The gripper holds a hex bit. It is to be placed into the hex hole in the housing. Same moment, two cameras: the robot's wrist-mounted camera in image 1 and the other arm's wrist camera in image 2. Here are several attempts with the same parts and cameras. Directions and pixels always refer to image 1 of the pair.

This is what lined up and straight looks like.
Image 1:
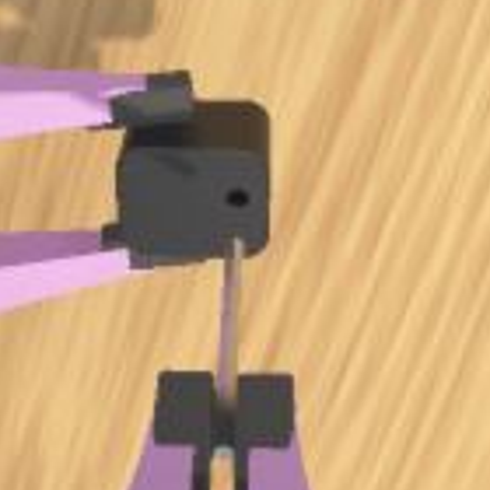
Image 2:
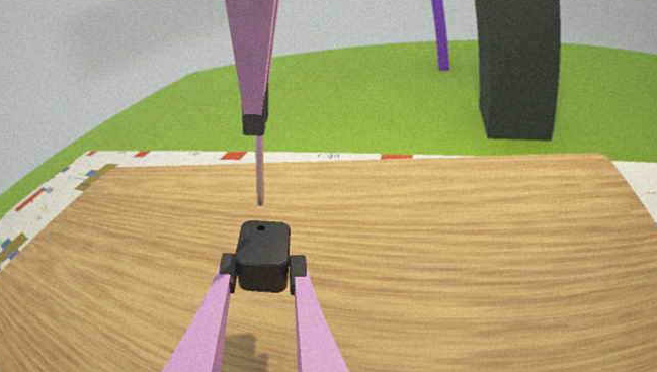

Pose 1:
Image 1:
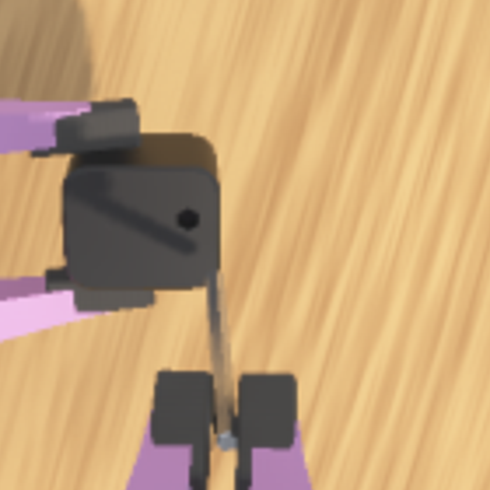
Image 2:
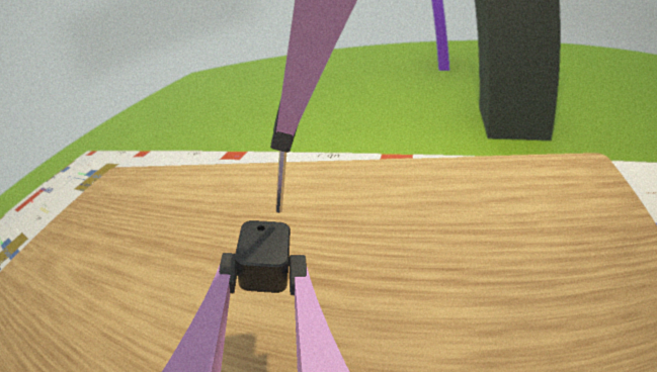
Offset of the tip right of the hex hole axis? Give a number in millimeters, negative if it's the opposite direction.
3.9
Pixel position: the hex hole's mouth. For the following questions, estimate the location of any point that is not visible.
[187, 220]

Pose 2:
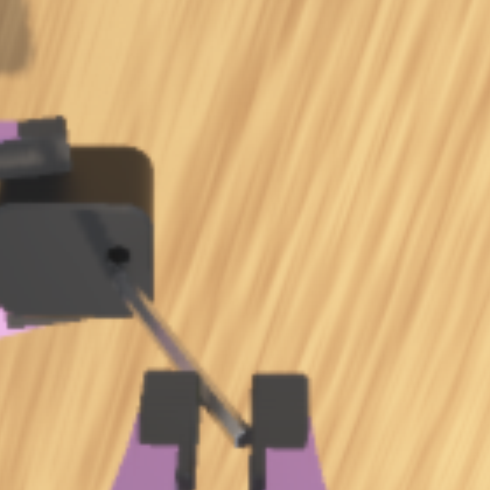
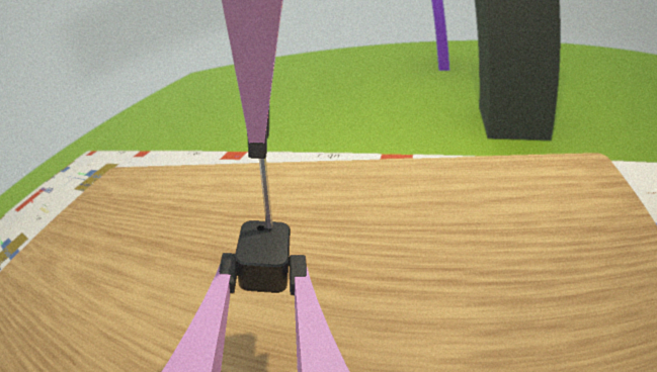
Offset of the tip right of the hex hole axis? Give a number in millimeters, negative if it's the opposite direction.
0.2
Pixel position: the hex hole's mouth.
[119, 256]

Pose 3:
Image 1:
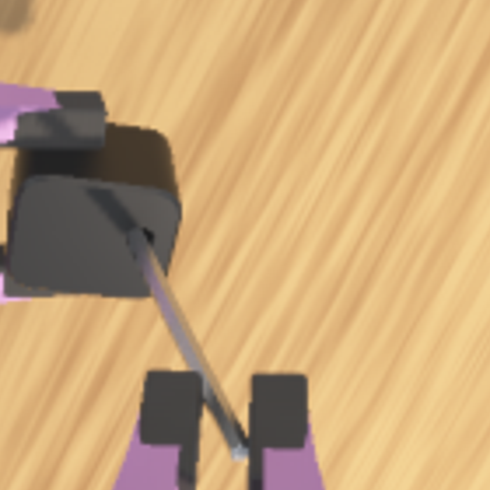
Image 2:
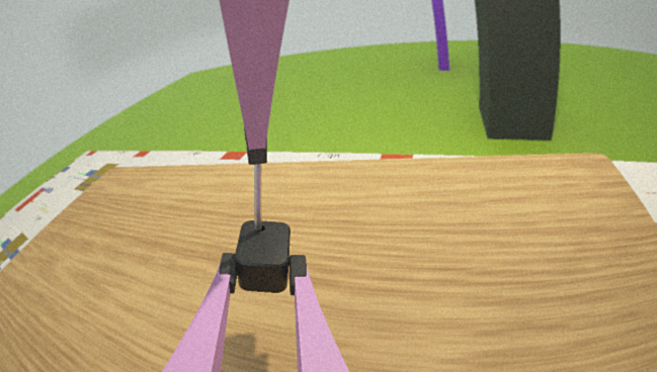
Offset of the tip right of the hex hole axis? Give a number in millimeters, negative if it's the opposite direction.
-1.4
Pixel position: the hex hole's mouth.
[142, 238]

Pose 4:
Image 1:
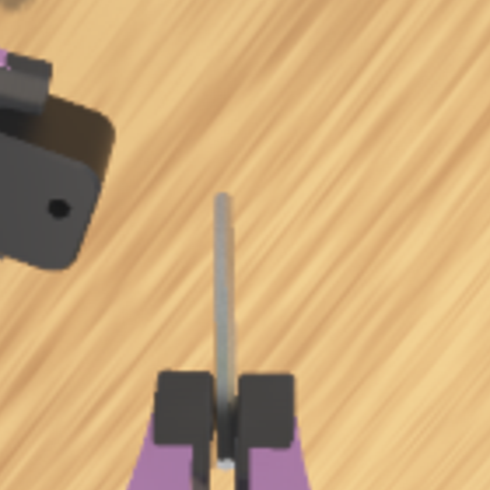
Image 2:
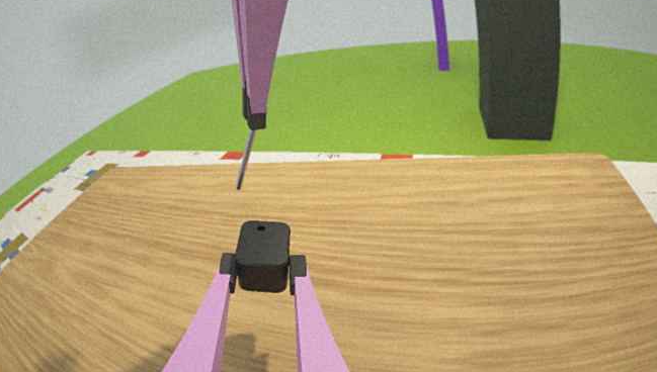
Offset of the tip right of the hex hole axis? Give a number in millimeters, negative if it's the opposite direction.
25.5
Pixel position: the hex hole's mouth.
[58, 209]

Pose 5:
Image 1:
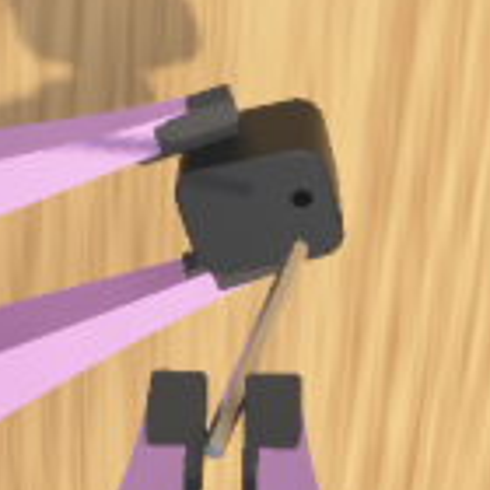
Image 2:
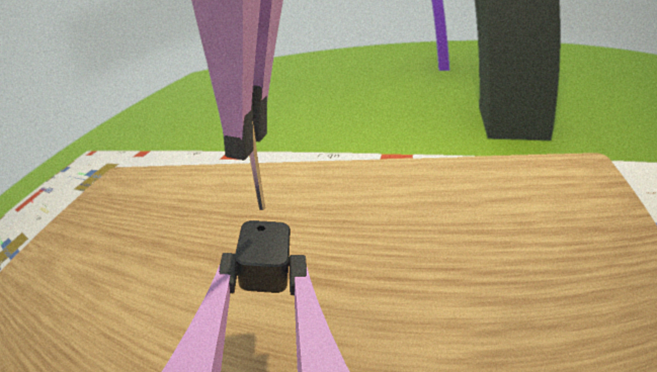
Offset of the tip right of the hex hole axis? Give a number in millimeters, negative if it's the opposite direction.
-0.8
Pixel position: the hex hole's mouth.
[301, 199]
